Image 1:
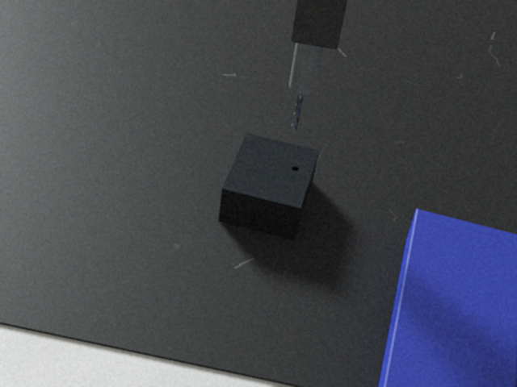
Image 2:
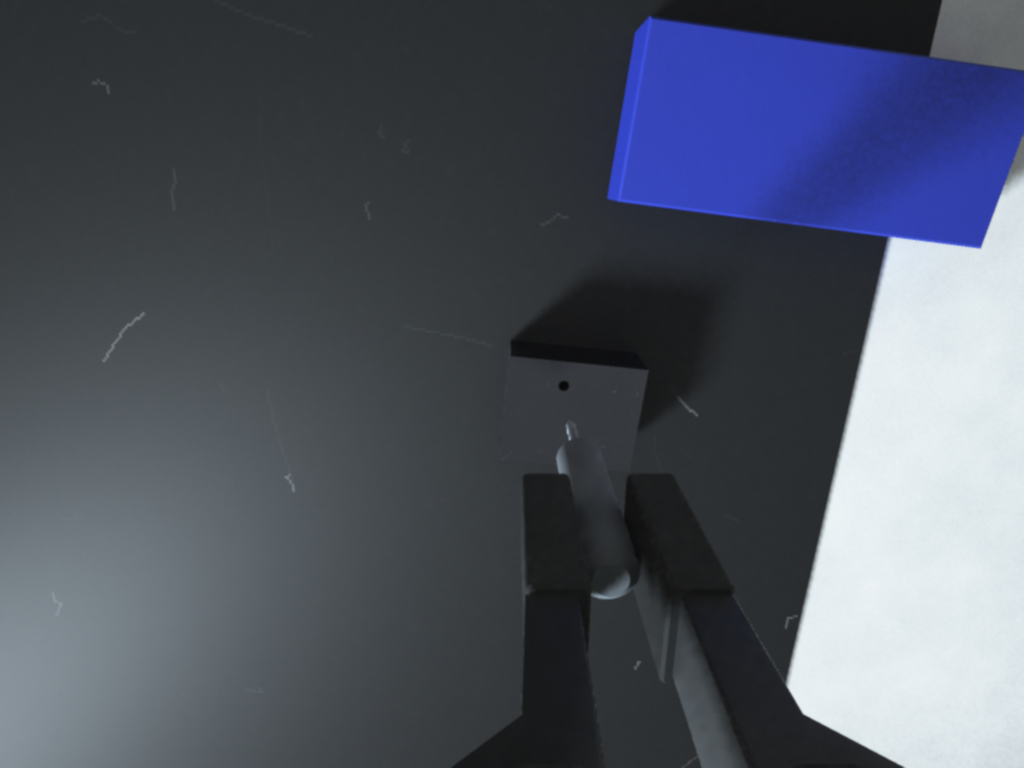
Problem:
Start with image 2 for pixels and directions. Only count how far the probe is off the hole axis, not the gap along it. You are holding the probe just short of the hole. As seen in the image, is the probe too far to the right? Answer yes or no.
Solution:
No
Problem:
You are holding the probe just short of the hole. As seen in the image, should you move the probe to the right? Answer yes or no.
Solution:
Yes
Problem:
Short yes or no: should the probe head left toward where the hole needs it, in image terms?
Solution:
No
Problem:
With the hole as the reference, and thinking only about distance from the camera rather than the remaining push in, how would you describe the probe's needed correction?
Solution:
Closer to the camera
